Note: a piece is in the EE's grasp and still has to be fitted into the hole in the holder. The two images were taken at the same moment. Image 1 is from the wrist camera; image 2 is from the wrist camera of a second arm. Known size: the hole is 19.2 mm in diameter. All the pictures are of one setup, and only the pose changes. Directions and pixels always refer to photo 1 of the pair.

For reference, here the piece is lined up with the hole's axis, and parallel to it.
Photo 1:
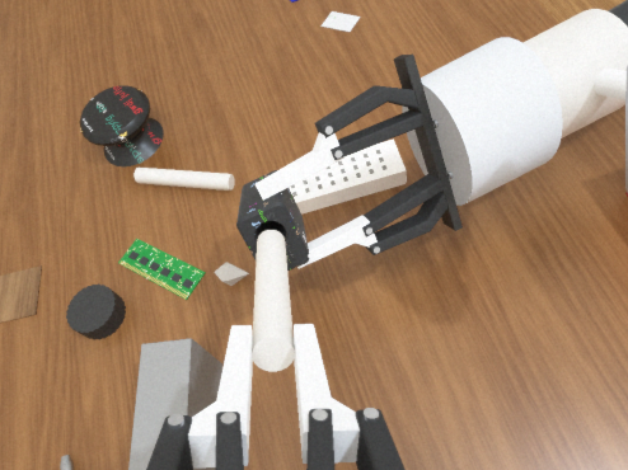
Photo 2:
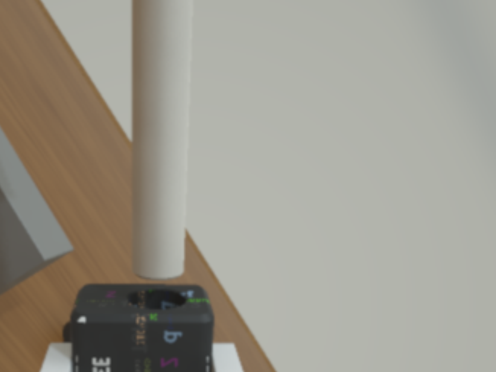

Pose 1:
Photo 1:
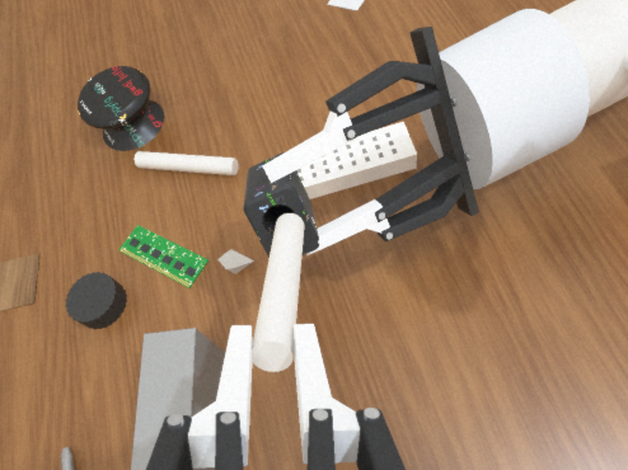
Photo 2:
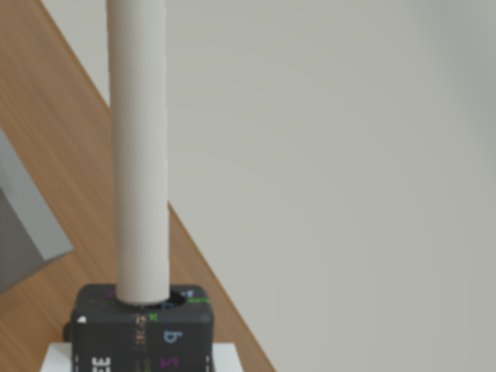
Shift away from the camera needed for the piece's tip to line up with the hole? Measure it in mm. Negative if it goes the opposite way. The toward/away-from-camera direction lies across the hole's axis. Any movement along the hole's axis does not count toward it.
-2.7
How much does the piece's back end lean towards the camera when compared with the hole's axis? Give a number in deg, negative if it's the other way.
-4
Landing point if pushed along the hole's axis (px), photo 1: [290, 224]

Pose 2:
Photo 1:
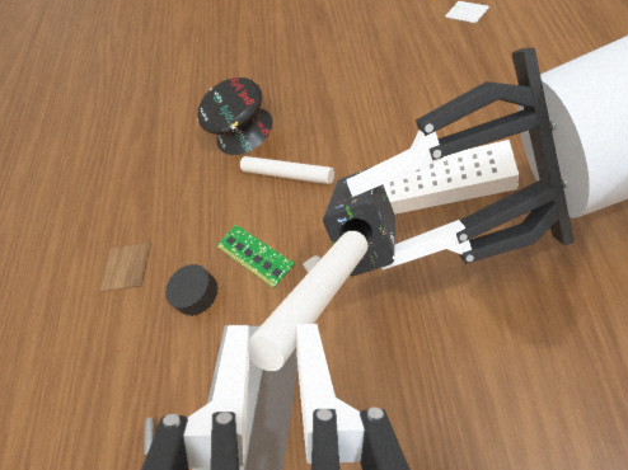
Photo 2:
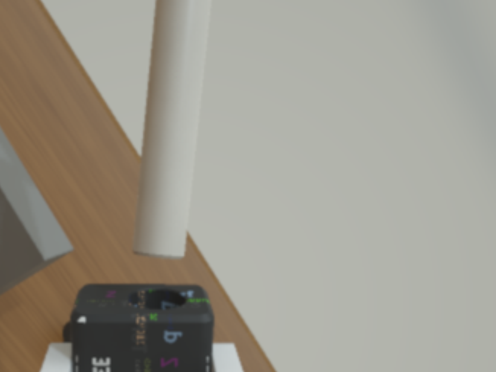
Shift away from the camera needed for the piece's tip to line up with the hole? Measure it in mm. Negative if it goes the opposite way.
0.0
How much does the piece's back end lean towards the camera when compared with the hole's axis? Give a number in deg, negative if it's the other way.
-2
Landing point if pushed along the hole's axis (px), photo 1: [356, 234]

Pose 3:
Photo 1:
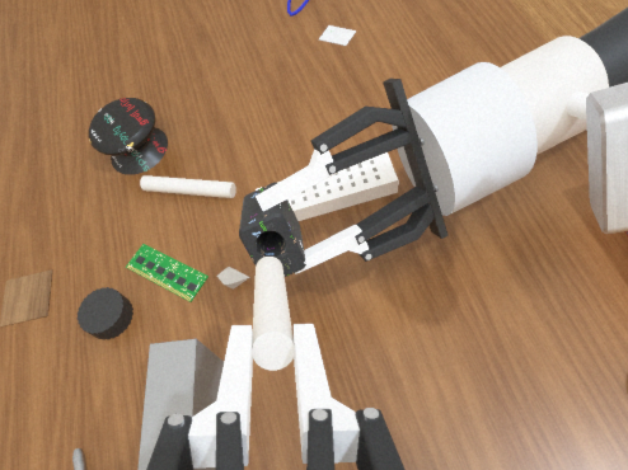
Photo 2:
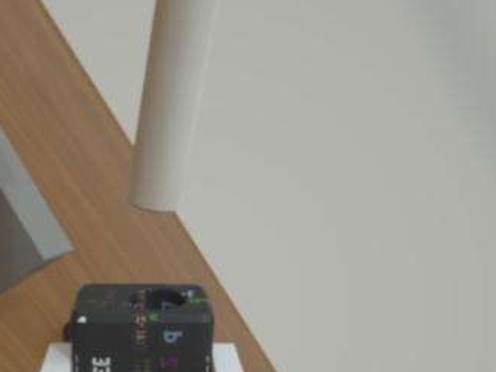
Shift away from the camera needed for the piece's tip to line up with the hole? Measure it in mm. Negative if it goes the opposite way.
-2.6
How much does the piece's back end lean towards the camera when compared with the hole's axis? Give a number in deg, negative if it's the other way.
10
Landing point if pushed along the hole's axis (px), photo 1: [269, 248]

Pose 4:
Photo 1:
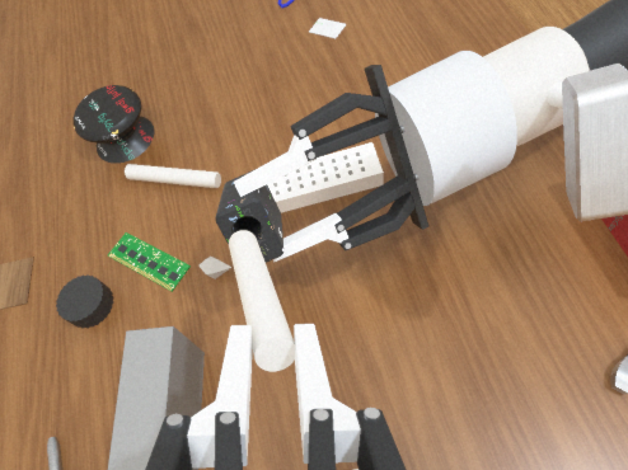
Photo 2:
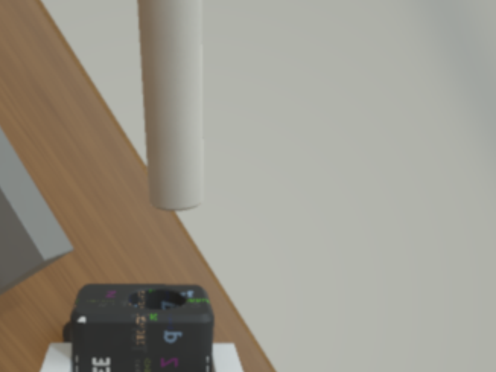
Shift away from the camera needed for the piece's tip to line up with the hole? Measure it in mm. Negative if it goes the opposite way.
4.9
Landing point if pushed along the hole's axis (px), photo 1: [245, 223]
